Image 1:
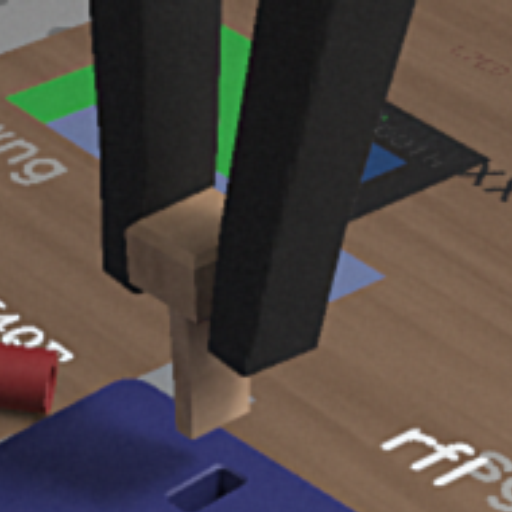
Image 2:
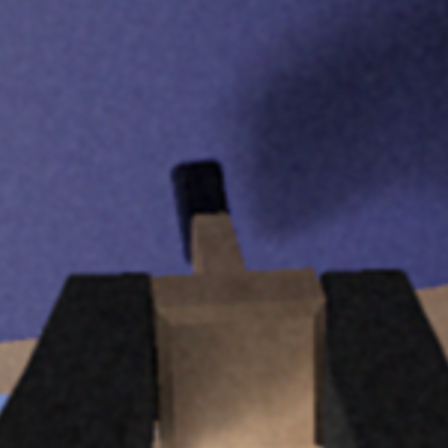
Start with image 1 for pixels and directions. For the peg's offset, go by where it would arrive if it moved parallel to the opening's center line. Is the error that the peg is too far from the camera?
Yes
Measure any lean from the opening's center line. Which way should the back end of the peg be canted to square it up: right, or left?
It should be canted right.
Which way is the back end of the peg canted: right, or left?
It's canted left.
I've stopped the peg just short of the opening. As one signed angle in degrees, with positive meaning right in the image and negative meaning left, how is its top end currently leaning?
-7°
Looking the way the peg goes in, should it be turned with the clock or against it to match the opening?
Against it
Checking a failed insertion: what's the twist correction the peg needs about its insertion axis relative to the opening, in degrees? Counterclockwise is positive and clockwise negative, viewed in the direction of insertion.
7°
